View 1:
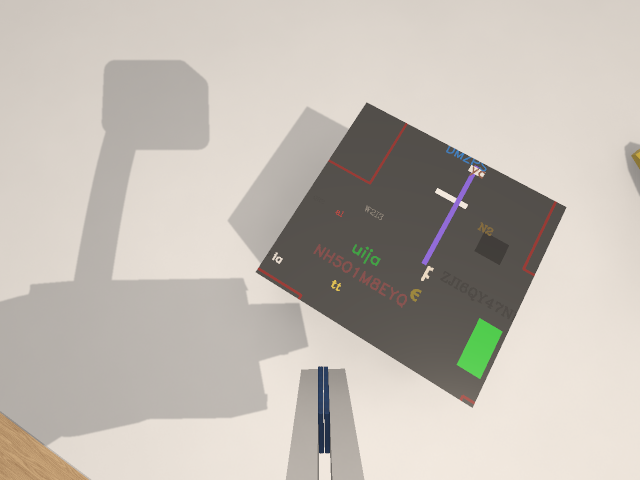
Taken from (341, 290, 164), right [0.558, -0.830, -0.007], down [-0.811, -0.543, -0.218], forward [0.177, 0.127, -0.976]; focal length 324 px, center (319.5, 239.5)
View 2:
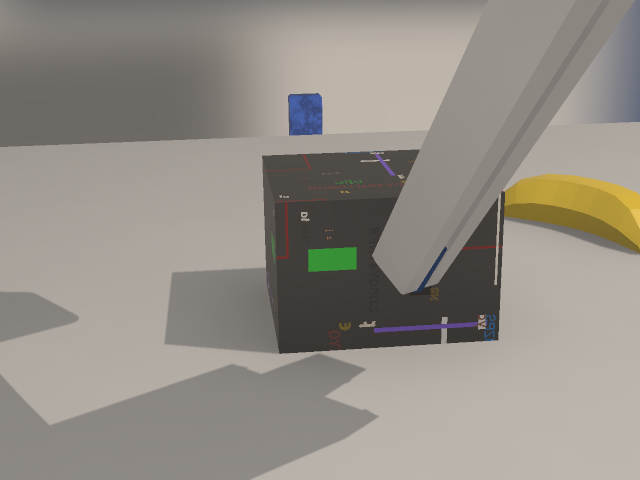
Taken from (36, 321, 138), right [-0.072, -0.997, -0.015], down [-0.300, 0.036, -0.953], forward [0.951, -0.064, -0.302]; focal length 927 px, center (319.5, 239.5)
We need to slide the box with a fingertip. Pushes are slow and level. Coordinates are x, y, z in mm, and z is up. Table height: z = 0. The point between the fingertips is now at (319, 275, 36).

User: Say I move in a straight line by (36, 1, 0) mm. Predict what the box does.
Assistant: It slides along with almost no turn.

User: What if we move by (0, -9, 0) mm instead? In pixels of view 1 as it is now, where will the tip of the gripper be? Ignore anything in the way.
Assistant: (343, 399)

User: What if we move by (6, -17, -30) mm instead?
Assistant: (361, 382)
